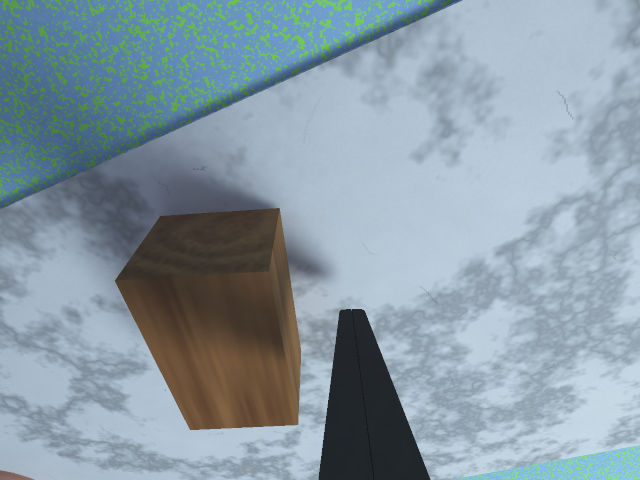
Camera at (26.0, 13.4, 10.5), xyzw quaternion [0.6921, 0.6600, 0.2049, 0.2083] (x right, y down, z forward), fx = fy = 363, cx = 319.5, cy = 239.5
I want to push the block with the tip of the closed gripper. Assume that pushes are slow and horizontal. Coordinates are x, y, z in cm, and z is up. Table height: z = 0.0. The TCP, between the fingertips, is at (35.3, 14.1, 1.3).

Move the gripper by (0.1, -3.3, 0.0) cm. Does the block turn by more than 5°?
No

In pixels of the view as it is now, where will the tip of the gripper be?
(258, 317)

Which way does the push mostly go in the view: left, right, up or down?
left

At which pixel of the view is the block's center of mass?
(232, 325)

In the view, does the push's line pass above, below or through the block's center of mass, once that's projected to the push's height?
Through it

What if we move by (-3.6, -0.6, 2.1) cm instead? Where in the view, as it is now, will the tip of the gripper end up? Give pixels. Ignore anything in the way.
(334, 272)

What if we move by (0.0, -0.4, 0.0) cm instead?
(341, 313)

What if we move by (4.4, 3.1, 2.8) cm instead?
(444, 456)

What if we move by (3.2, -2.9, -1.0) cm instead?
(281, 351)

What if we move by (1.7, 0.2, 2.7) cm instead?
(364, 412)
